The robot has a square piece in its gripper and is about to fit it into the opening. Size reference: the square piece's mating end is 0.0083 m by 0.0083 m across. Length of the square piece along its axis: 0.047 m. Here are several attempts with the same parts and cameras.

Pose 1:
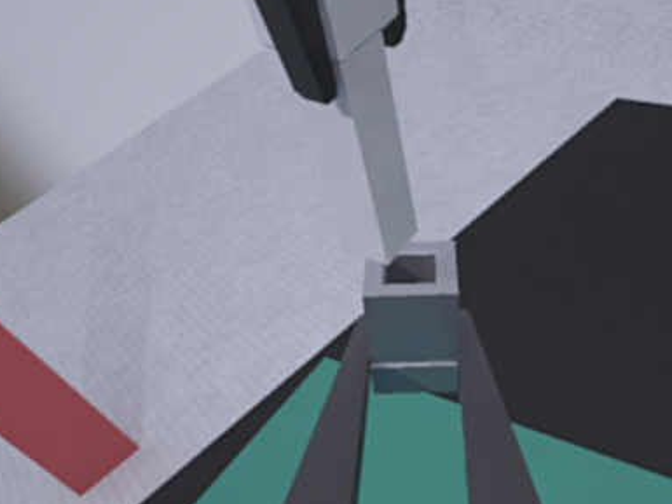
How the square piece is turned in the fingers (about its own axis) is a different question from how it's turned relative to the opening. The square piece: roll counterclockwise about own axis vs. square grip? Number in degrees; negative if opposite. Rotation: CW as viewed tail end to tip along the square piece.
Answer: 0

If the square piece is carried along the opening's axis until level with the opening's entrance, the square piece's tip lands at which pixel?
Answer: (386, 298)

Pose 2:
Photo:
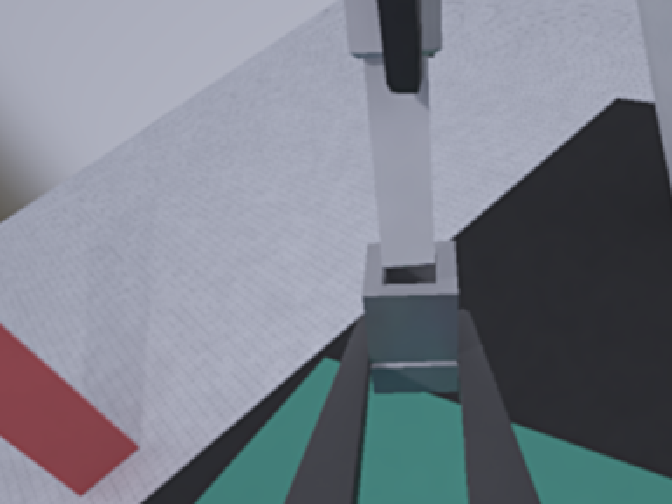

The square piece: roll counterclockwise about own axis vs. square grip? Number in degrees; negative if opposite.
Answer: 14

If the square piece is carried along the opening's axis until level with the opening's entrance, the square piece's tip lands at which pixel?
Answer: (408, 284)

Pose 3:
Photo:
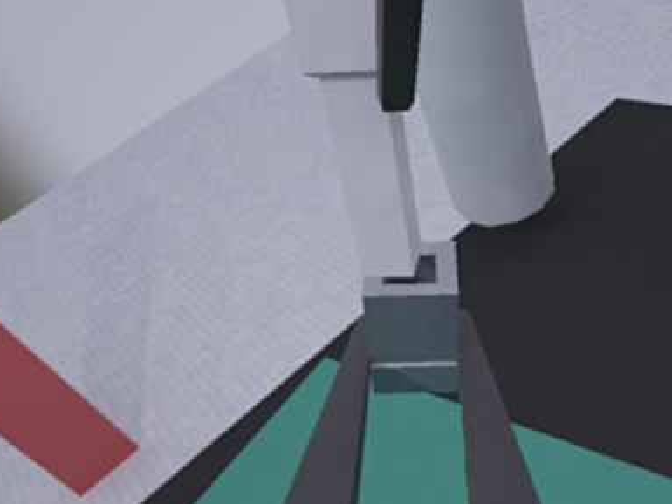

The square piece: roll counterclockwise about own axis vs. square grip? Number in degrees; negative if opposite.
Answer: -24

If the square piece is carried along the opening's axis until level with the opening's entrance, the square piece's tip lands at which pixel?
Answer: (394, 287)

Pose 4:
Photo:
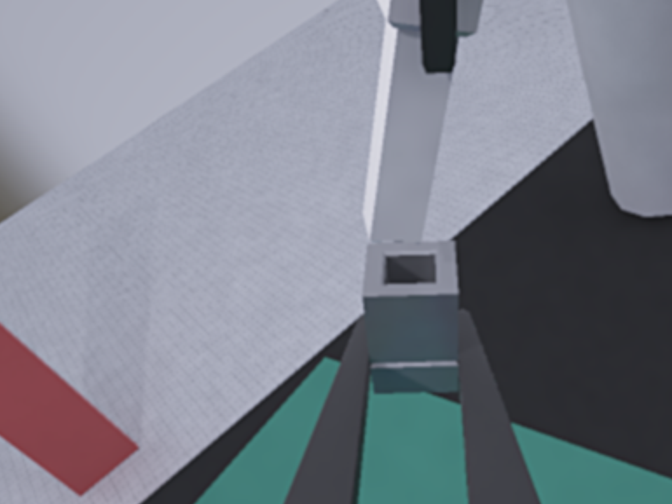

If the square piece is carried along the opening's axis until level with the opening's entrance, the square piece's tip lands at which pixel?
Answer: (395, 275)

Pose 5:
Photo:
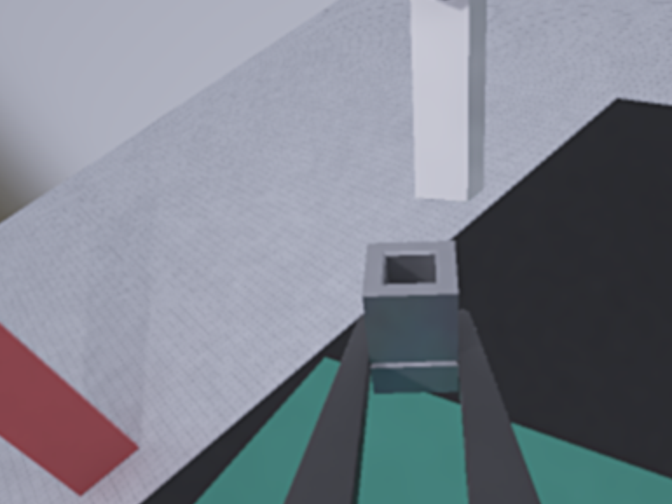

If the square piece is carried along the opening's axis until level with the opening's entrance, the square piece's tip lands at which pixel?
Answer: (451, 274)

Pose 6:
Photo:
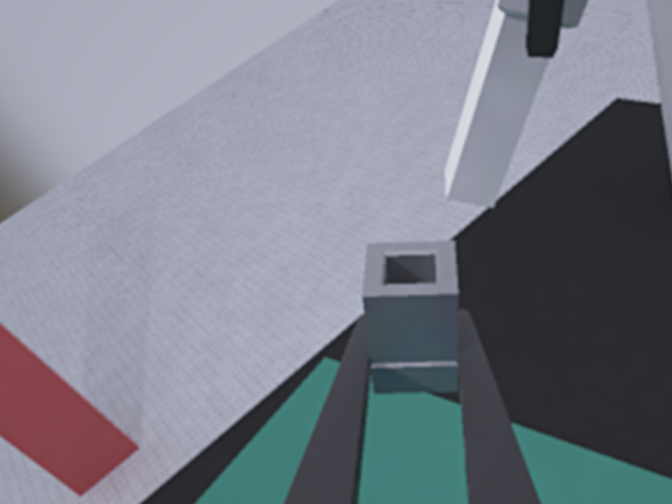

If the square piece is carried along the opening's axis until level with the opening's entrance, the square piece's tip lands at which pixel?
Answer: (468, 236)

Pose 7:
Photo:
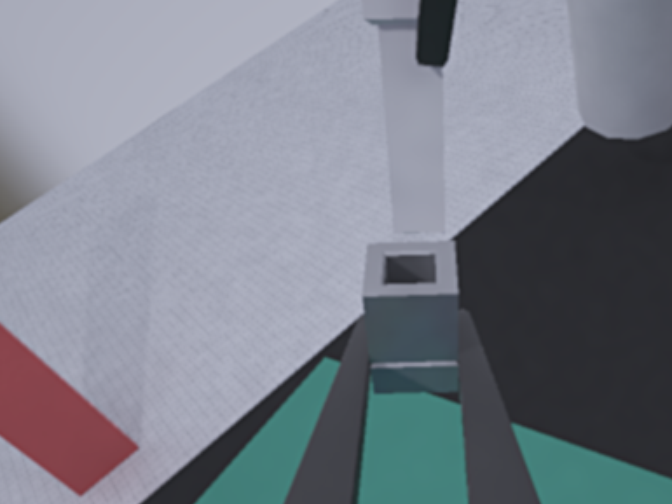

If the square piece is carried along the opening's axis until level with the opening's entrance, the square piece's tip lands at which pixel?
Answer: (421, 266)

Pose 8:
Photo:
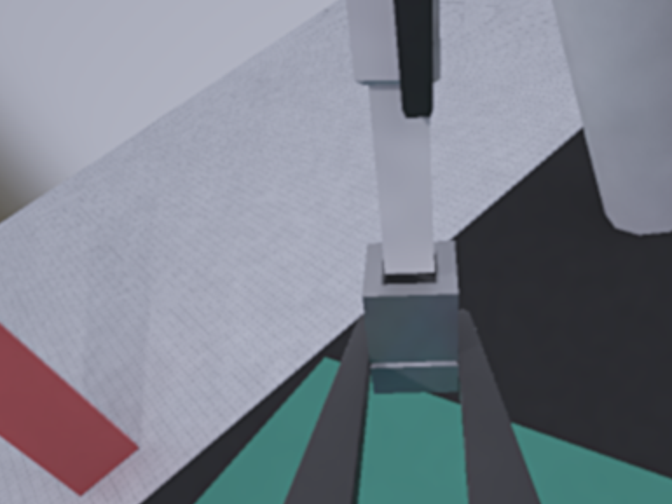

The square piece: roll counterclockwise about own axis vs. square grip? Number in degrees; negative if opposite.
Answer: 0

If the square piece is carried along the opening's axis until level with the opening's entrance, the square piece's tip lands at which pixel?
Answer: (410, 267)
